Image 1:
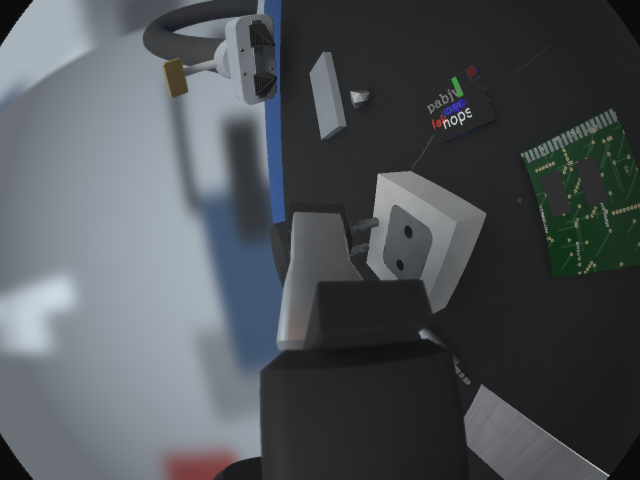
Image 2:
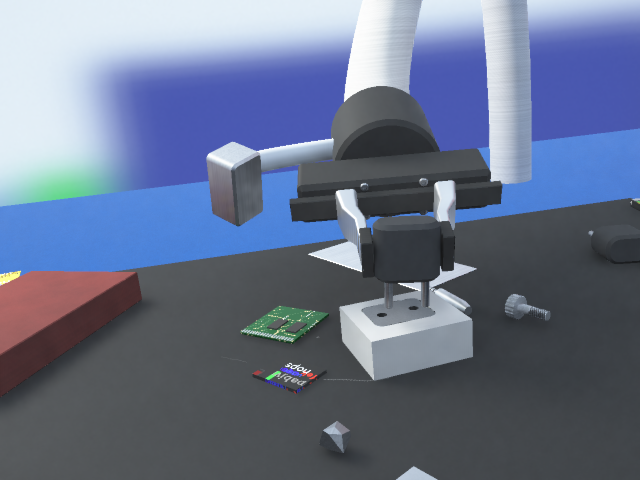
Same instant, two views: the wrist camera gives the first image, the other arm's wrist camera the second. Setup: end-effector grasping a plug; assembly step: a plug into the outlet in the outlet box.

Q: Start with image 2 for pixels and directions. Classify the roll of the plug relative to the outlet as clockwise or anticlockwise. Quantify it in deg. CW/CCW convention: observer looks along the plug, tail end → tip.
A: 18 degrees clockwise

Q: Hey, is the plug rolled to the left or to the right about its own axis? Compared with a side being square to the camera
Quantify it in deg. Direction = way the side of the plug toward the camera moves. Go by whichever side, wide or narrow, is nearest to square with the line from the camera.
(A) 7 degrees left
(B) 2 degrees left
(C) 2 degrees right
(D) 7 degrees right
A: D

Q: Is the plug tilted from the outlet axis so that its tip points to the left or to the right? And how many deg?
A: 2 degrees left

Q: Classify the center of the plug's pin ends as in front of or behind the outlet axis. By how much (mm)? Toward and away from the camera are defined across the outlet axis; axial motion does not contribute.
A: 14 mm in front
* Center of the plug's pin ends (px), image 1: (372, 234)
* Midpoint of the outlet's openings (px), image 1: (404, 249)
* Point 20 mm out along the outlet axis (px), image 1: (367, 260)
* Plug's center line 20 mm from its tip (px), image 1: (334, 245)
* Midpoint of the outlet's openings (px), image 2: (397, 311)
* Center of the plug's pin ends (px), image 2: (406, 306)
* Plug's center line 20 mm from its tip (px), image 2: (406, 271)
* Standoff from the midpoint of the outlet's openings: 9 mm
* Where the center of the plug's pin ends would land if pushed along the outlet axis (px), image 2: (407, 321)
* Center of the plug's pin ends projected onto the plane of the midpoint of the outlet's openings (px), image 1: (386, 231)
